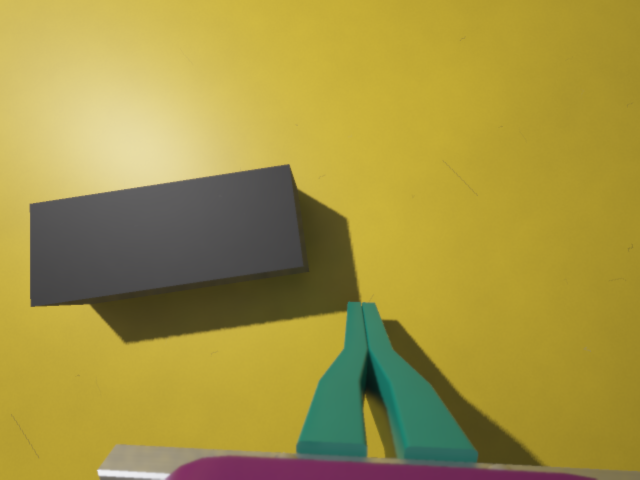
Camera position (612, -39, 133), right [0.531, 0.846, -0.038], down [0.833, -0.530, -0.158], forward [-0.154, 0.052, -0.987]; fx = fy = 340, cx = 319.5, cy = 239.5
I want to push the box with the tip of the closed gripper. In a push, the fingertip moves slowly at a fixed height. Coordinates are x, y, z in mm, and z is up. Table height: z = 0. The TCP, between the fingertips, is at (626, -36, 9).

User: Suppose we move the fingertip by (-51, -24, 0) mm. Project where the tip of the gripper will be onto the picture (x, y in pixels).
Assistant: (232, 238)

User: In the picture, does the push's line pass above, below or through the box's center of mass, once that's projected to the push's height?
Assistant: Above it

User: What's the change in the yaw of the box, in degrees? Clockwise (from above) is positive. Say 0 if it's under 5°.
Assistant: -27
